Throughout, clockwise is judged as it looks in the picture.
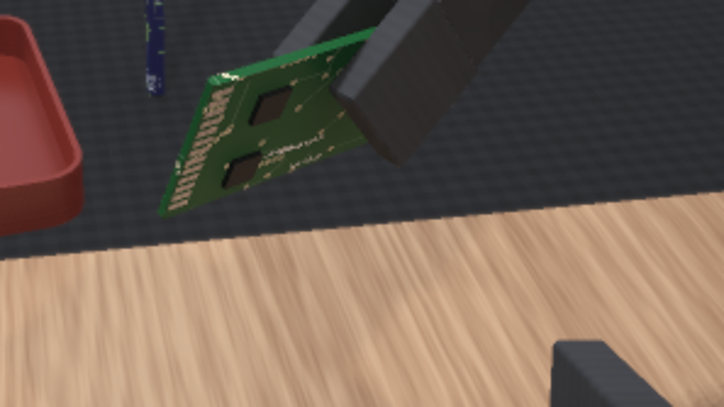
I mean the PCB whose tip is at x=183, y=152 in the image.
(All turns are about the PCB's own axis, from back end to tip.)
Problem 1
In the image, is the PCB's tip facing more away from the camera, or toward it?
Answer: toward

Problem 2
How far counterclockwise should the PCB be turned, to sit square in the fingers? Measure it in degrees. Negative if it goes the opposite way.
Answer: 19
